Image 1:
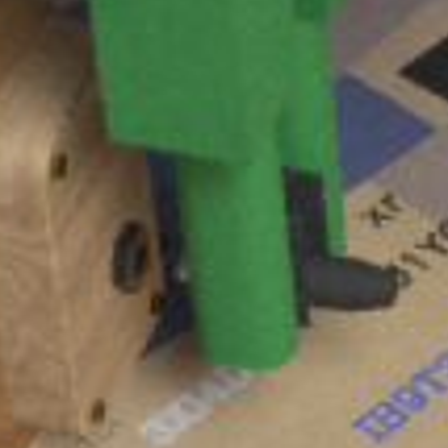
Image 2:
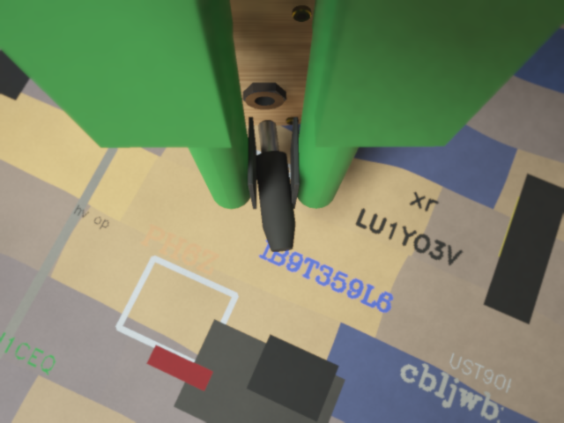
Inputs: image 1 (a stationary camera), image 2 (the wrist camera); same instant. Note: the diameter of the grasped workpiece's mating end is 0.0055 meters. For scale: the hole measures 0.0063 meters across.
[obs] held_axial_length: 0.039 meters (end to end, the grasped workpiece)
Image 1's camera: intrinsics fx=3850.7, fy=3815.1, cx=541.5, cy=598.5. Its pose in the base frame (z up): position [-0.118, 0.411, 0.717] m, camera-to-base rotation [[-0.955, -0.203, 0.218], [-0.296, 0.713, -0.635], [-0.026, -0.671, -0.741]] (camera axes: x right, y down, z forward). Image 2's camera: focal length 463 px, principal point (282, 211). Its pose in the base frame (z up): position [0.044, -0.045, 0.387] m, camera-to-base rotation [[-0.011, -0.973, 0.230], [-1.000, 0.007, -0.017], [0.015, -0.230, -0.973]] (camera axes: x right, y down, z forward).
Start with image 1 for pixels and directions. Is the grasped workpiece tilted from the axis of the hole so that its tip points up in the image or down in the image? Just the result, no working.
down

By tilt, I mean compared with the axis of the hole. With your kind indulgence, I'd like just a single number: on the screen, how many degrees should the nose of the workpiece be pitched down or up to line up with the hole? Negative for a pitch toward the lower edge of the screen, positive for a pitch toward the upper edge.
+4.4°

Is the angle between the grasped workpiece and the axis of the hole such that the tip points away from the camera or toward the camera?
toward

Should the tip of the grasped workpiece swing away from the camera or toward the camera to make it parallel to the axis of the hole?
away

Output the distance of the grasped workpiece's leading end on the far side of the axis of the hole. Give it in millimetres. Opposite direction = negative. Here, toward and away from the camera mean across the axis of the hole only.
0.4

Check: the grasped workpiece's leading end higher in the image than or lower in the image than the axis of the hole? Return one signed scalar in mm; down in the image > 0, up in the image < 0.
-0.4
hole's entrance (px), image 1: (139, 259)
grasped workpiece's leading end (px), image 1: (177, 264)
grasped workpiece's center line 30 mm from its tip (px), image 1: (344, 284)
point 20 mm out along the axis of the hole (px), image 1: (246, 280)
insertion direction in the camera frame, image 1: [-0.95, -0.20, 0.22]
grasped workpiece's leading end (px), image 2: (266, 122)
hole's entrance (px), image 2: (264, 101)
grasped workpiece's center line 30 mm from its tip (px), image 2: (278, 219)
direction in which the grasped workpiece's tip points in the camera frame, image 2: [-0.12, -0.97, 0.23]
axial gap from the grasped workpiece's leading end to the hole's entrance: 7.0 mm
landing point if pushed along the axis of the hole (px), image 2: (266, 101)
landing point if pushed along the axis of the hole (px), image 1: (140, 257)
